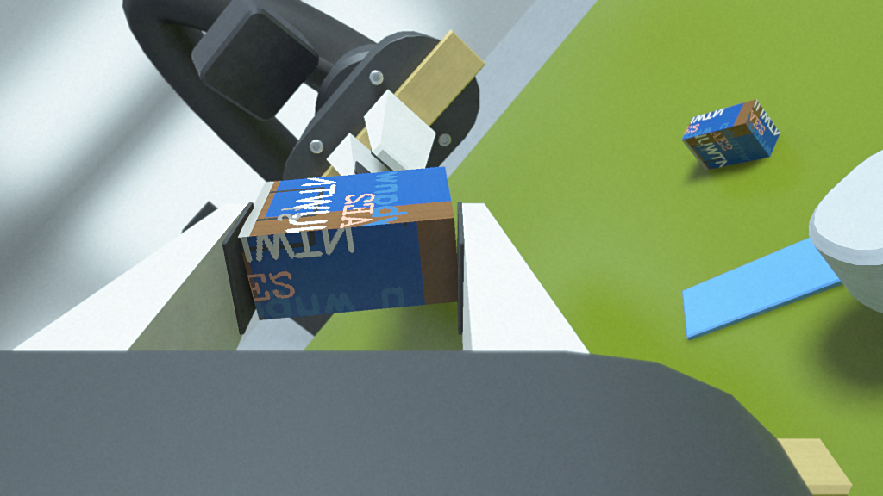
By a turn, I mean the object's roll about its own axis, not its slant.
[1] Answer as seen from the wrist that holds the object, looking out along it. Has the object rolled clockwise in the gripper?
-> No
